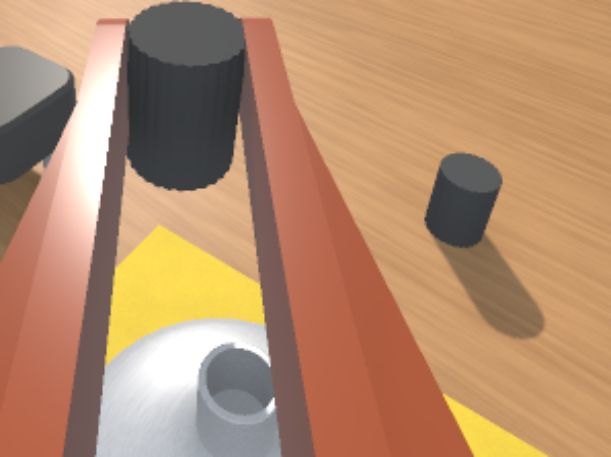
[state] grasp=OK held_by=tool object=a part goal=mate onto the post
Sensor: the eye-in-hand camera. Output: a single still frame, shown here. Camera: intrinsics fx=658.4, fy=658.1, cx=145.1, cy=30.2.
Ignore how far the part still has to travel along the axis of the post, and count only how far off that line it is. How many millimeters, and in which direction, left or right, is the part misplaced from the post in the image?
11.1 mm, left

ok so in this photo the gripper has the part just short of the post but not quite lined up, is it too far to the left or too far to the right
too far to the left

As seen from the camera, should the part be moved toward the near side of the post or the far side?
near

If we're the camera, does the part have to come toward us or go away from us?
toward us

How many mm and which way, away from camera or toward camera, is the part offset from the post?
25.7 mm away from the camera.

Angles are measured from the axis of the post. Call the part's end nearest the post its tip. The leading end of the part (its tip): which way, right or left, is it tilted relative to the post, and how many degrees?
Left, 2°
